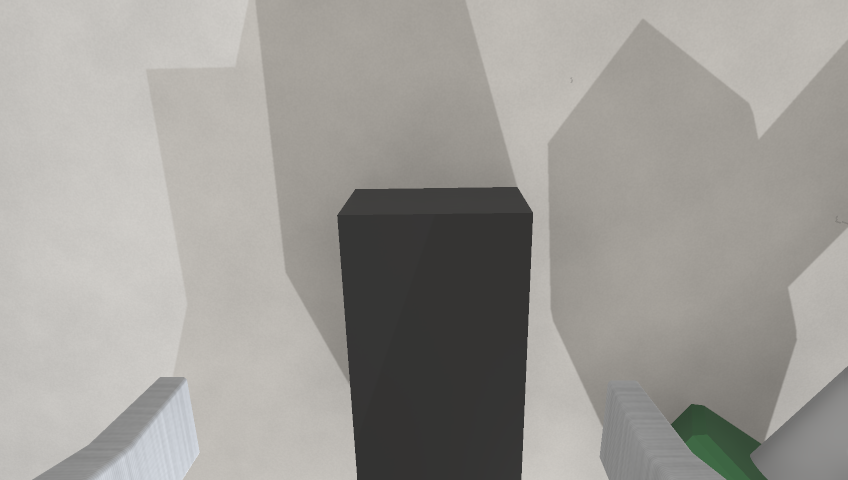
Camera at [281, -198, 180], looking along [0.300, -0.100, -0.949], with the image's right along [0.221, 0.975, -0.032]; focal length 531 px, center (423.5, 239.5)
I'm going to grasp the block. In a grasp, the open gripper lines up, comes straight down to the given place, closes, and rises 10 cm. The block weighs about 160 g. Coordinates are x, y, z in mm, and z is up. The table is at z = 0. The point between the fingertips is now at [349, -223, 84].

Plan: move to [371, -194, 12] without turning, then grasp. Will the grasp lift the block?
No

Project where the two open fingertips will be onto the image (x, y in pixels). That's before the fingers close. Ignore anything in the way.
[383, 324] and [636, 325]

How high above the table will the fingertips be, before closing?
12 mm

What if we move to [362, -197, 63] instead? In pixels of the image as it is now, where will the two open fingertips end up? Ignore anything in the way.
[341, 391] and [690, 394]

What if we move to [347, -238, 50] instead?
[194, 341] and [511, 343]

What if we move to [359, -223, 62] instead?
[243, 394] and [583, 397]
